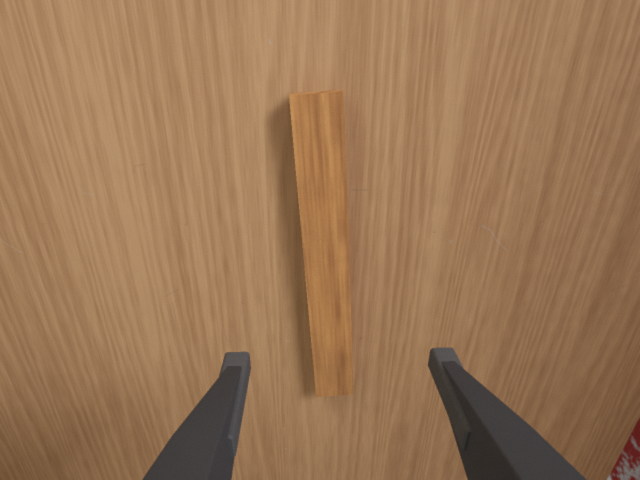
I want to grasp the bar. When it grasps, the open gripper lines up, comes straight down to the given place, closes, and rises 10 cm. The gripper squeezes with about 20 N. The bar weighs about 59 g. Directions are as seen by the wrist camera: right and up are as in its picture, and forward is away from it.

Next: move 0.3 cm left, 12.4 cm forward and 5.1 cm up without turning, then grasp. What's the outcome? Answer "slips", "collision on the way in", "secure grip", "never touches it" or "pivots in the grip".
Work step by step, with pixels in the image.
Open fingertips: (282, 216) and (368, 216)
Their height above the table: 0.9 cm
Way in: clear.
The fingers overlap it by 0.6 cm from their tips.
Width at the pads: 2.9 cm
Once gripped, the pads press on it head-on.
Weight: about 59 g
Center of mass: (326, 267), 3.8 cm horizontally from the middle of where it's gripped
The pads can hold that.
Answer: secure grip

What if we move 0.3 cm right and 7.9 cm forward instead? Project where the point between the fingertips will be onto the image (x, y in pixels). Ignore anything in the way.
(337, 310)

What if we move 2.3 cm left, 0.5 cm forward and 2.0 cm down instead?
(266, 417)

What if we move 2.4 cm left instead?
(261, 358)

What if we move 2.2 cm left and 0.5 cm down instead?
(268, 374)

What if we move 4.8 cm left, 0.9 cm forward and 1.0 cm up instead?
(194, 320)

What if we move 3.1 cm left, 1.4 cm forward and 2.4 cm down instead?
(249, 414)

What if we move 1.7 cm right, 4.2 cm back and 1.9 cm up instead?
(434, 330)

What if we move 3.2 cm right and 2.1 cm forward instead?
(424, 340)
